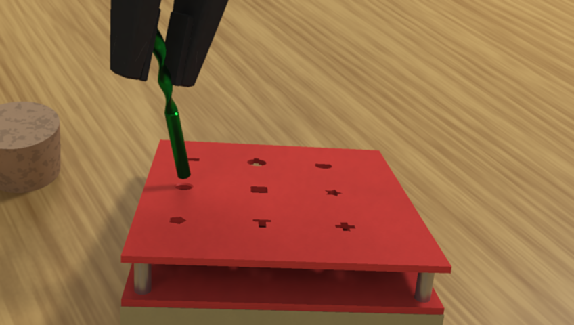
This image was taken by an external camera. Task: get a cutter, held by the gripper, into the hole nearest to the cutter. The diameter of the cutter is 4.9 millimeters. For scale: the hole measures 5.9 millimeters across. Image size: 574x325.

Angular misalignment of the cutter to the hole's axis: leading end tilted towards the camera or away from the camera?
away

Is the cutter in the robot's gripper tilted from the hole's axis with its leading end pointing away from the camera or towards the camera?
away

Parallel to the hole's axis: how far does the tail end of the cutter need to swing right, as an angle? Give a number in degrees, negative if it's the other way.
11

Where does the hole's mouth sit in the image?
(183, 186)

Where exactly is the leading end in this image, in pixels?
(184, 176)

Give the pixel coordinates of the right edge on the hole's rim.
(191, 186)

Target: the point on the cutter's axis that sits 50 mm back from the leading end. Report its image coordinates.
(157, 43)

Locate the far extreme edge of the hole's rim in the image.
(183, 183)

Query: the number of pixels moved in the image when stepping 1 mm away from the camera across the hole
1.0

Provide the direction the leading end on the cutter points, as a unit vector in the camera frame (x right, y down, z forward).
[0.10, 0.87, 0.48]

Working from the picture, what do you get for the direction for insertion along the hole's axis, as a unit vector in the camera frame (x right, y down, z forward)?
[-0.07, 0.94, 0.33]

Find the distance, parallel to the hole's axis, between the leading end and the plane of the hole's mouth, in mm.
3.8 mm

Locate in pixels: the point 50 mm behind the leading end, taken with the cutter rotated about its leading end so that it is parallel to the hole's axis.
(188, 37)

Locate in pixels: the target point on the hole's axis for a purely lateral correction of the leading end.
(184, 176)

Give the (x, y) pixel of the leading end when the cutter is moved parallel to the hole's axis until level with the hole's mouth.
(184, 186)
